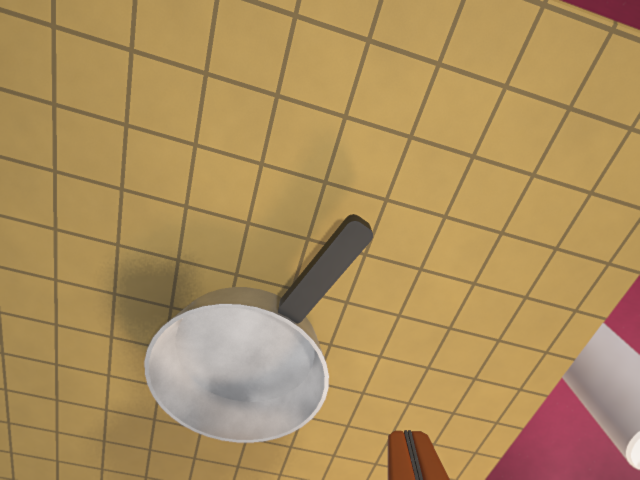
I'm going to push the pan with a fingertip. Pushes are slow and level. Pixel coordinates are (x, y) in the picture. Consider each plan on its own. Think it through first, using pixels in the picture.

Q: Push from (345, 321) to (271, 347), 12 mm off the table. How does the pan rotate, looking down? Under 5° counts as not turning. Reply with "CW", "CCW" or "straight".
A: Center of mass: (247, 353)
Looking along the push, its line passes 3 mm left of the center of mass.
That leaves almost no lever to turn it.
Answer: straight

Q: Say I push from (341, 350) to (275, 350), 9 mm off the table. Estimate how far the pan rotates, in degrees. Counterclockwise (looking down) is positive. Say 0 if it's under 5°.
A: Center of mass: (247, 353)
The line of the push goes through the center of mass.
That leaves almost no lever to turn it.
Answer: 0

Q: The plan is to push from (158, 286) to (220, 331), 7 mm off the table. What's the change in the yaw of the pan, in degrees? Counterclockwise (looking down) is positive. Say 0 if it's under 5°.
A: Center of mass: (247, 353)
Looking along the push, its line passes 2 mm right of the center of mass.
That leaves almost no lever to turn it.
Answer: 0

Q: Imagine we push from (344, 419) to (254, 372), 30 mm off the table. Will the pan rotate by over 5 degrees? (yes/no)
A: Center of mass: (247, 353)
Looking along the push, its line passes 1 mm left of the center of mass.
That leaves almost no lever to turn it.
Answer: no

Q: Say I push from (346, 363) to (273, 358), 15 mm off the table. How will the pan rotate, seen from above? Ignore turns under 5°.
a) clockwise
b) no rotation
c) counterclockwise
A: Center of mass: (247, 353)
Looking along the push, its line passes 1 mm left of the center of mass.
That leaves almost no lever to turn it.
Answer: b
